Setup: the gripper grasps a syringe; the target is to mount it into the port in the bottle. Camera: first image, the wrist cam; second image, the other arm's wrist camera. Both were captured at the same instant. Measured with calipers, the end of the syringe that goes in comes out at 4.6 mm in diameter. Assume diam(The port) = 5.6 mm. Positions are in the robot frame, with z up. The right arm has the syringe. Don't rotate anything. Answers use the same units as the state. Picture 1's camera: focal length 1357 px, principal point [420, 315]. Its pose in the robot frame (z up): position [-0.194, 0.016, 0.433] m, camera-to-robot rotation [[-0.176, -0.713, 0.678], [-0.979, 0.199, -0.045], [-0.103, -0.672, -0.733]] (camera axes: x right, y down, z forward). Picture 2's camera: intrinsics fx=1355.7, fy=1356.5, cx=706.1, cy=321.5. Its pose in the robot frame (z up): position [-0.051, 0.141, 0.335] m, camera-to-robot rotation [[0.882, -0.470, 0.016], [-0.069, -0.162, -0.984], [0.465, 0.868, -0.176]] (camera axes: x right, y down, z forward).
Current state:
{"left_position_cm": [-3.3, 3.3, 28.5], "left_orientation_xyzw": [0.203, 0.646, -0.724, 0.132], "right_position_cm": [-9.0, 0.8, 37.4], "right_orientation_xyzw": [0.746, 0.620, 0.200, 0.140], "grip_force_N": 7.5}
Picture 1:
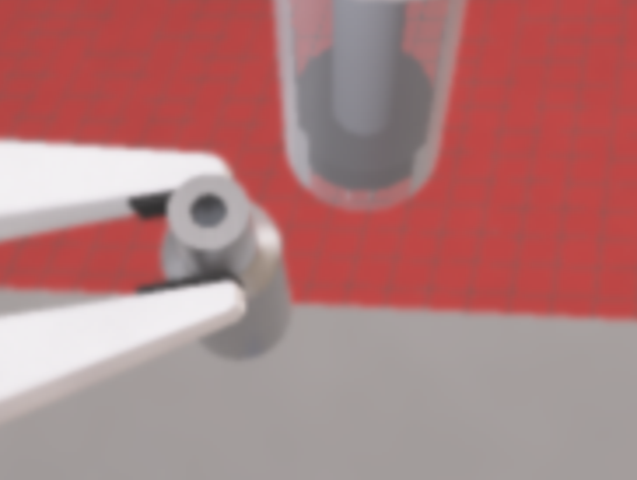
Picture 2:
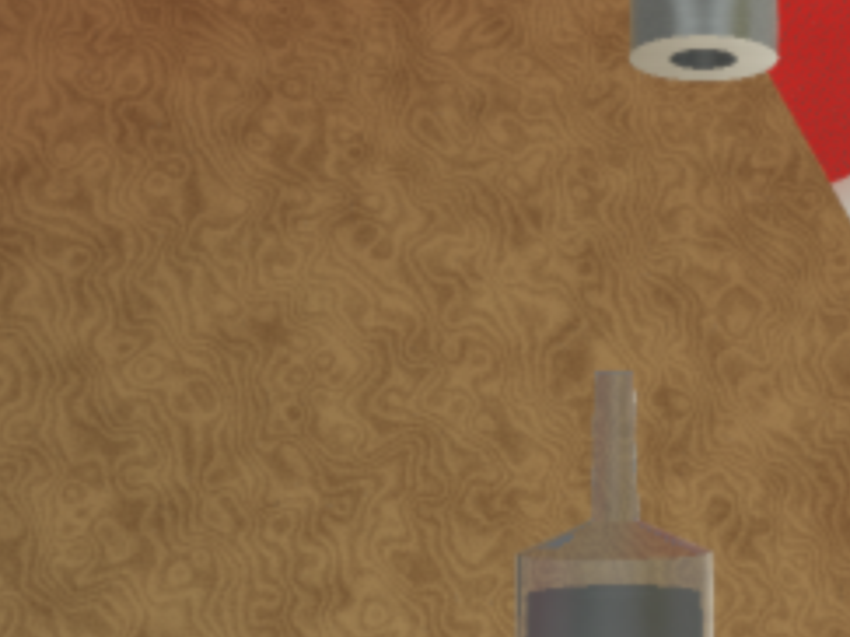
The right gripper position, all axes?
[-9.0, 0.8, 37.4]
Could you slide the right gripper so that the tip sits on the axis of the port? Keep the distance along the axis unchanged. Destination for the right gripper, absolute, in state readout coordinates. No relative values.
[-8.2, 2.9, 38.0]
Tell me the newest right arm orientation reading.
[0.746, 0.620, 0.200, 0.140]
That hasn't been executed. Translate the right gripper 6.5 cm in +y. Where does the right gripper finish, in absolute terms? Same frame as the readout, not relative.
[-9.0, 7.3, 37.4]
